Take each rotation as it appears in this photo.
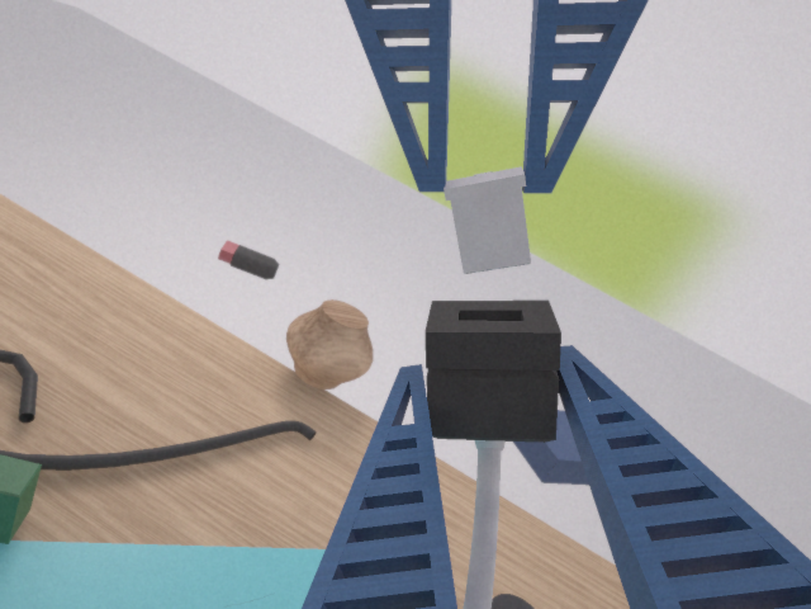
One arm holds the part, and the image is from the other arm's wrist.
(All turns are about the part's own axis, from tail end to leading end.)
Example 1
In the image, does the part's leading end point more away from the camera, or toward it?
Away
